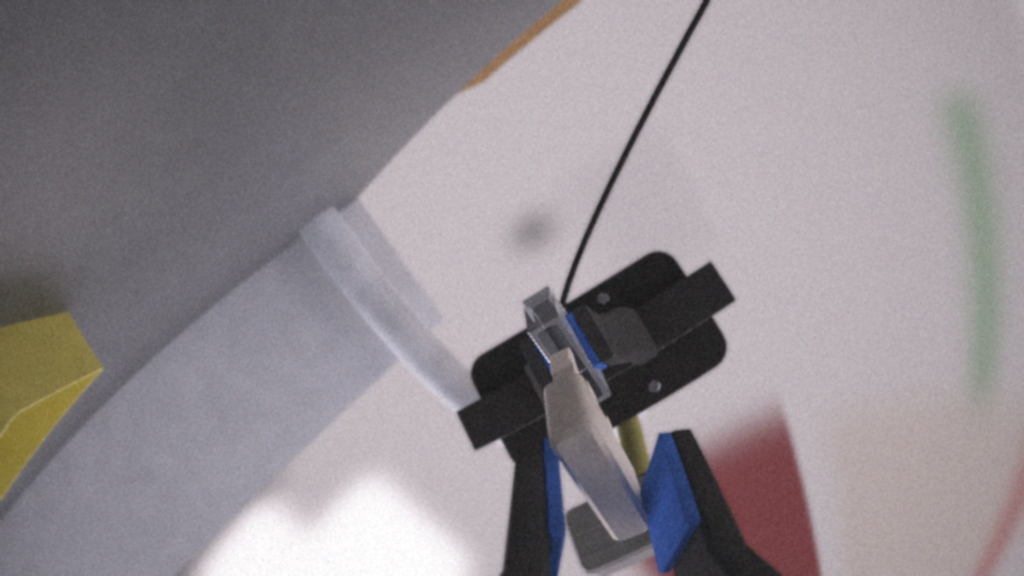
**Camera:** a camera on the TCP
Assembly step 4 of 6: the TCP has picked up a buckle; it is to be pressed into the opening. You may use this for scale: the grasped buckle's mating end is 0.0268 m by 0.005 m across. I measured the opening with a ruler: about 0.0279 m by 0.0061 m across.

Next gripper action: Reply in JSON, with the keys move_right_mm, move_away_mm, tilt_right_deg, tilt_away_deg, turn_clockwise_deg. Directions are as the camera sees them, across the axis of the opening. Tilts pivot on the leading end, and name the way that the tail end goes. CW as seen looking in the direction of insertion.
{"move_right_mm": -0.4, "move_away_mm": 3.6, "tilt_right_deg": 1, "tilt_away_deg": 3, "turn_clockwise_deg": -4}

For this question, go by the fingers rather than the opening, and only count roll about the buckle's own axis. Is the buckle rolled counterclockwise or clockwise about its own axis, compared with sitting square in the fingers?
counterclockwise

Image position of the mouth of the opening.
(572, 366)

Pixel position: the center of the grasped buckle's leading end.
(581, 391)

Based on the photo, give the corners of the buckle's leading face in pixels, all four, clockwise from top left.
(548, 356), (568, 346), (610, 422), (592, 431)

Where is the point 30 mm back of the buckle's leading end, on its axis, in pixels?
(603, 477)

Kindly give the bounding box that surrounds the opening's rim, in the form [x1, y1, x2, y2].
[536, 322, 604, 405]

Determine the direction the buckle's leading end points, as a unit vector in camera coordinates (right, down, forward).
[0.01, -0.30, 0.95]

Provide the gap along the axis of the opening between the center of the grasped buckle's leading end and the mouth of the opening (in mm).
18 mm

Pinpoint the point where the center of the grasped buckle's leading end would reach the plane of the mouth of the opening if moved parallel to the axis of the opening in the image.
(569, 355)
